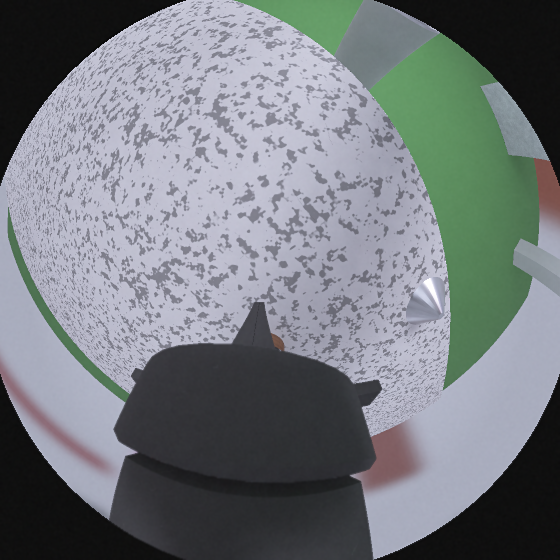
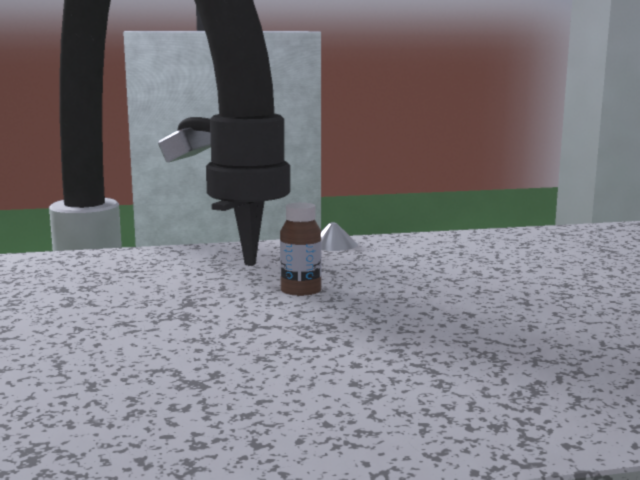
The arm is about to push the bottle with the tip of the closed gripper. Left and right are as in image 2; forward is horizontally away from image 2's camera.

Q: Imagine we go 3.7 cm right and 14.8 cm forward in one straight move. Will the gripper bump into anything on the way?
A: No.
